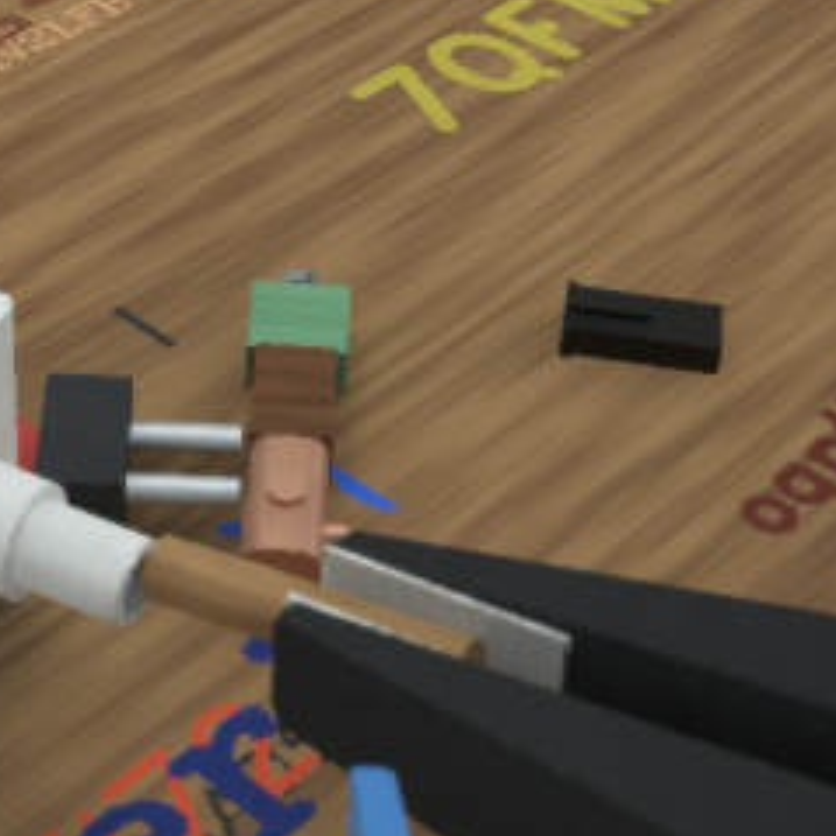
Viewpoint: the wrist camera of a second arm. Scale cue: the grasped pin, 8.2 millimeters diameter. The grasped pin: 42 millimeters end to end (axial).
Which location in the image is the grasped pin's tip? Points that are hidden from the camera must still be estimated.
(160, 568)
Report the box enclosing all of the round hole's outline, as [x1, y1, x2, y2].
[122, 550, 156, 618]
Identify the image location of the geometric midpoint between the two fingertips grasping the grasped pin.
(304, 621)
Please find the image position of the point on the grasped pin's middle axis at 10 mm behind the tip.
(229, 591)
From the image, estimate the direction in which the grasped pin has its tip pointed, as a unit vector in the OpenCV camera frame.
[-0.83, -0.17, 0.53]
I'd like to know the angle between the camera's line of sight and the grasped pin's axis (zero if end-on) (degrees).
62
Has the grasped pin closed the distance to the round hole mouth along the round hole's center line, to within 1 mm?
Yes
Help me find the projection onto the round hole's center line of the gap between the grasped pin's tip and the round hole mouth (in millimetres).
0.7
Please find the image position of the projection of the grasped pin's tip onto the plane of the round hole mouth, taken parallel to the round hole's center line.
(154, 565)
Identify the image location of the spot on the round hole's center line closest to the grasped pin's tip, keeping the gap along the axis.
(145, 586)
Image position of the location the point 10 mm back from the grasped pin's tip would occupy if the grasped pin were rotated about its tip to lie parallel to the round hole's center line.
(232, 596)
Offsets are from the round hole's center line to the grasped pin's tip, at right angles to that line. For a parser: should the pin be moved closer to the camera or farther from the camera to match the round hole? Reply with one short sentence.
It should be moved closer to the camera.
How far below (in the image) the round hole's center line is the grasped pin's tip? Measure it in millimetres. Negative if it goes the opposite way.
-2.7
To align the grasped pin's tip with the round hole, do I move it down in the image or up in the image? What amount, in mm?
2.7 mm down
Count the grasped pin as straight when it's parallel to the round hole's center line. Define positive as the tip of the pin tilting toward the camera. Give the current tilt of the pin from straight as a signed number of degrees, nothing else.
-8
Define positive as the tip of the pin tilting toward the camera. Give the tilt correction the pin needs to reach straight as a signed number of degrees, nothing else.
8
